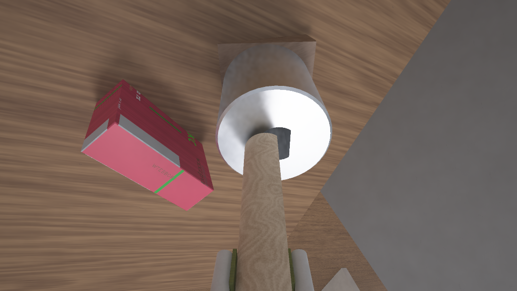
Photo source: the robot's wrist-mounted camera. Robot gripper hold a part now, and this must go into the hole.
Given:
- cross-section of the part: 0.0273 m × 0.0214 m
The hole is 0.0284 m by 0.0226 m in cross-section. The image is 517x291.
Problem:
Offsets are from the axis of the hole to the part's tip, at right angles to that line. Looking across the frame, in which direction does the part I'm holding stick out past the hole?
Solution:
To the left.
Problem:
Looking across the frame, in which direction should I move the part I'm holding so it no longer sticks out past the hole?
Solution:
To the right.
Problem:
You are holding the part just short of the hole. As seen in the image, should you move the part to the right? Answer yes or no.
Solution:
Yes
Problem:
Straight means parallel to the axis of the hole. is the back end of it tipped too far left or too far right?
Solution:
left
